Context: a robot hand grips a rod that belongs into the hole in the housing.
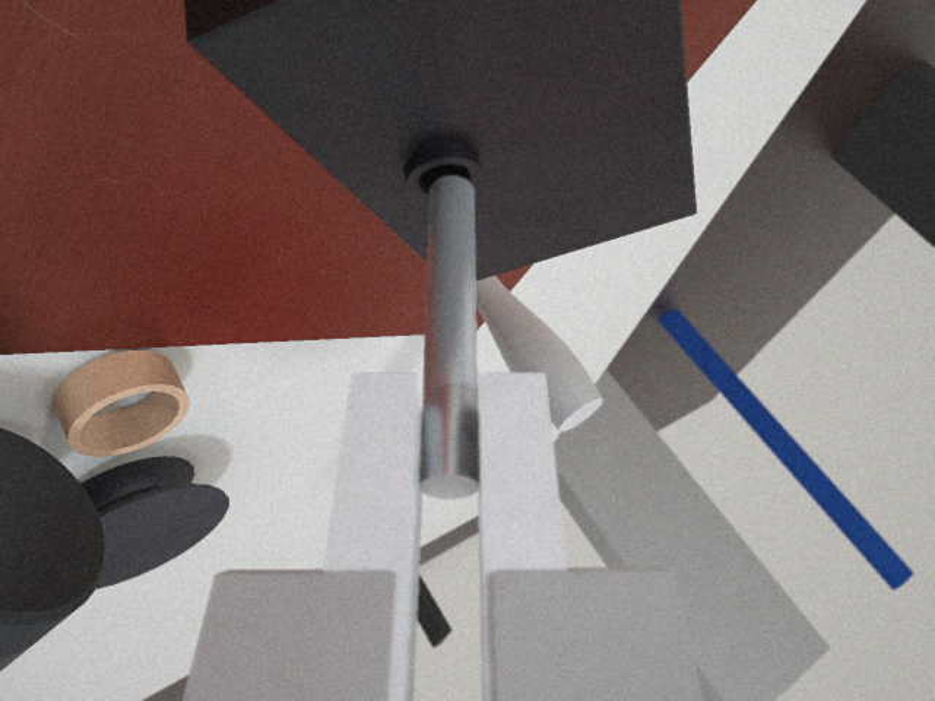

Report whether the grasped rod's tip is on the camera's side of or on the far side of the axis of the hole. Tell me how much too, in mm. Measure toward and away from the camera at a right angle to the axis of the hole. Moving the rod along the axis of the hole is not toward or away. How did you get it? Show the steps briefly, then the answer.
Leading end at (452, 193), hole at (444, 180)
Gap along the axis ≈ 1.5 mm
Pushed straight in, it lands at (450, 185)
Its miss has a component of 6.8 px away from the camera
Scale that way ≈ 2.99 px/mm
Offset = 6.8 / 2.99 = 2.3 mm
Answer: Far side, 2.3 mm

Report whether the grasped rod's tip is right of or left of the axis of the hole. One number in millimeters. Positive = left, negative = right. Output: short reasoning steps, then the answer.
Leading end at (452, 193), hole at (444, 180)
Gap along the axis ≈ 1.5 mm
Pushed straight in, it lands at (450, 185)
Its miss has a component of 5.1 px right
Scale that way ≈ 5.63 px/mm
Offset = 5.1 / 5.63 = 0.9 mm
Answer: -0.9

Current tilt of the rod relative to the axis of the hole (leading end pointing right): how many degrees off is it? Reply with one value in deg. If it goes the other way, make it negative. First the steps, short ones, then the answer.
Leading end at (452, 193)
50 mm back along its center line: (449, 443)
If it were straight, that would be at (504, 469)
The difference has a component of 46.5 px left
At about 6.77 px/mm, that's 46.5 / 6.77 = 6.9 mm
Its back end leans asin(6.9 / 50) = 8° that way, so its leading end points right
Answer: 8

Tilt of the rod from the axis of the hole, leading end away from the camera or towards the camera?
Away
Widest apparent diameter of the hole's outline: 52 px
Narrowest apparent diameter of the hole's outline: 28 px
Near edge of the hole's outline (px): (441, 165)
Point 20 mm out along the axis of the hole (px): (463, 283)
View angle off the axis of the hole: 59°
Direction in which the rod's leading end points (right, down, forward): [-0.01, -0.82, 0.57]
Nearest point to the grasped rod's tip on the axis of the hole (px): (445, 187)
